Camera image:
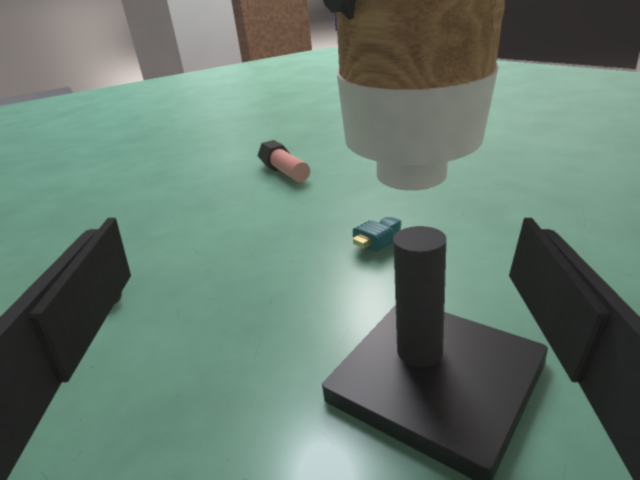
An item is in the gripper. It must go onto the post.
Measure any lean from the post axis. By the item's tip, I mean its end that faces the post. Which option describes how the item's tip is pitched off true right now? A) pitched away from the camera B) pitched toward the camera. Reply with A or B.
A
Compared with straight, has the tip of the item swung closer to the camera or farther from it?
farther
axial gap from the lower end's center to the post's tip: 28.1 mm
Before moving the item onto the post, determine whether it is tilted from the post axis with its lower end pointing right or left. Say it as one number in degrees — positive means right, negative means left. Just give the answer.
-3
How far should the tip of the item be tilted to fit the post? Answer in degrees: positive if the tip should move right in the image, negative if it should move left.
+3°
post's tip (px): (419, 238)
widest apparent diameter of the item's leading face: 70 px
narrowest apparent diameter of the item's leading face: 30 px
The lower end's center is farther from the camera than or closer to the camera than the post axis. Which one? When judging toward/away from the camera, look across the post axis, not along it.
closer
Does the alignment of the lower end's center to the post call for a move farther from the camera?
yes
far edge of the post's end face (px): (419, 226)
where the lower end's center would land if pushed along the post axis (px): (411, 242)
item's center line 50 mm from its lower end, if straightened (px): (409, 22)
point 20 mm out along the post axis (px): (419, 191)
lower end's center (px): (411, 175)
